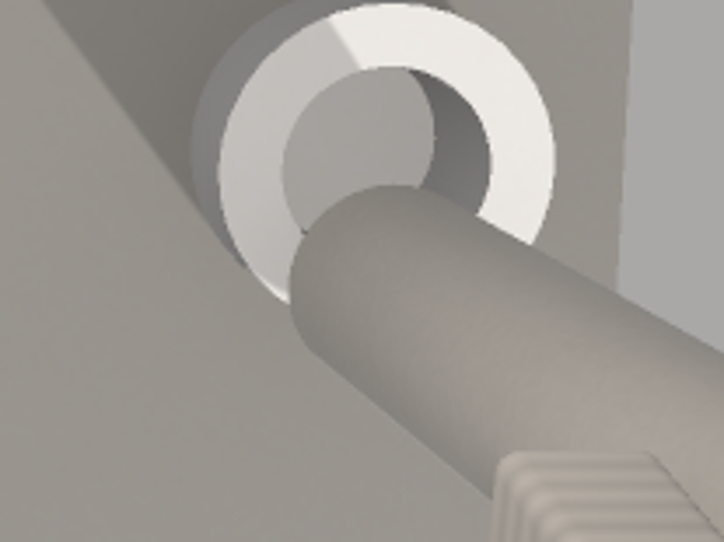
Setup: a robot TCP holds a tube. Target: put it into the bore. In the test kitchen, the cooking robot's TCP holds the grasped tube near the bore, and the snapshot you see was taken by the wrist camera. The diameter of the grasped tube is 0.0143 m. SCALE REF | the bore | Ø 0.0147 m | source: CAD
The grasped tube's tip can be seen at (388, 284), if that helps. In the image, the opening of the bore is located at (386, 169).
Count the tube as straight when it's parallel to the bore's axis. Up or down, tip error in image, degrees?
Up 1.6°

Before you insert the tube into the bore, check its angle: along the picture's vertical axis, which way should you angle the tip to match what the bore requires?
Down

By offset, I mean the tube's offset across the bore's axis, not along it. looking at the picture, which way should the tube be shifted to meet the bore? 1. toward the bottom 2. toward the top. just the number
2

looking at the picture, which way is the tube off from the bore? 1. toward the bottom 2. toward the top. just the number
1

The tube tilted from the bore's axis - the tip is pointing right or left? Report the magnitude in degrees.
4.3 deg left

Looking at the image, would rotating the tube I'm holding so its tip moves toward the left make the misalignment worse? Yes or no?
Yes

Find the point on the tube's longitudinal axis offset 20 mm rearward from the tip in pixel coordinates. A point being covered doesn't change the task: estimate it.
(499, 360)

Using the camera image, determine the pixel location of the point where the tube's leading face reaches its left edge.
(288, 285)

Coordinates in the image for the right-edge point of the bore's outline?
(490, 169)

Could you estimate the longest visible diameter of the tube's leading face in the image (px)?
206

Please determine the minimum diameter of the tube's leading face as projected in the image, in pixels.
191

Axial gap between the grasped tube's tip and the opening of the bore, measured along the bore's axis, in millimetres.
2.8 mm

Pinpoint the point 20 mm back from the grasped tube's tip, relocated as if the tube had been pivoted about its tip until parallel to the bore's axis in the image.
(476, 352)

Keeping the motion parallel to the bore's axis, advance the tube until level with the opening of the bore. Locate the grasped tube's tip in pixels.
(377, 276)
